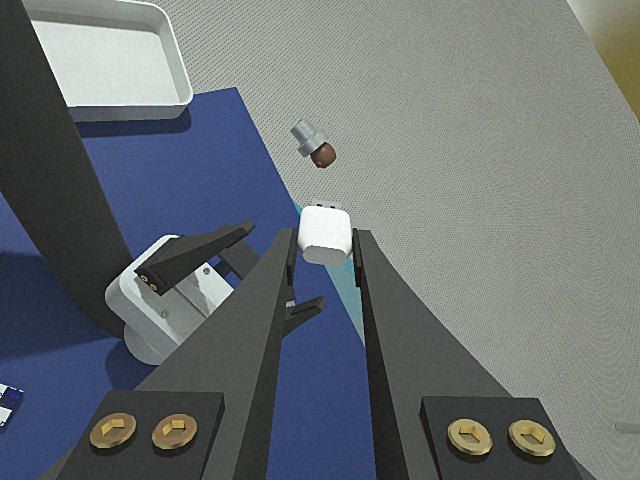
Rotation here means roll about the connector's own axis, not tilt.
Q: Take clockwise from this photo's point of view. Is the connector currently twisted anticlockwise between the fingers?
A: no
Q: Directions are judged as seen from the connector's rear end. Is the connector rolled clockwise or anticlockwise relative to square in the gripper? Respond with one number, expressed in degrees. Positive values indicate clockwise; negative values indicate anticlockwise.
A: 8
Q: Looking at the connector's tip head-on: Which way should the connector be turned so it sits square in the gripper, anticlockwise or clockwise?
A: clockwise
